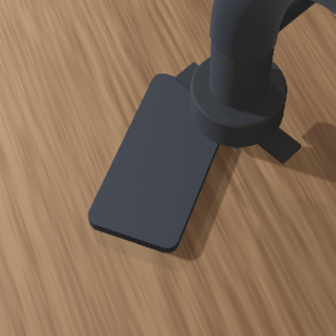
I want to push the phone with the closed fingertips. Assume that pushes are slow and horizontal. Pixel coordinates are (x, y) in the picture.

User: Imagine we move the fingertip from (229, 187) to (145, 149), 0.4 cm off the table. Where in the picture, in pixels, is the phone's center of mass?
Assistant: (164, 157)

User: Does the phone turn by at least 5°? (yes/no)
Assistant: no
